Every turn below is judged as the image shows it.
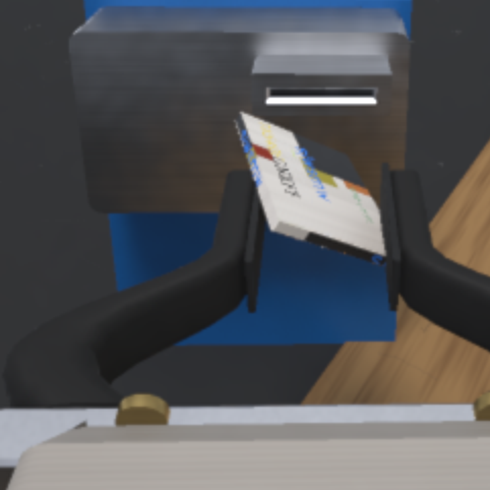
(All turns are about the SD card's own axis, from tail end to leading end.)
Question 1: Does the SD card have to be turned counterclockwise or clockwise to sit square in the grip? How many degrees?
Counterclockwise, 32°
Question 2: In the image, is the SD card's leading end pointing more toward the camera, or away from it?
Away
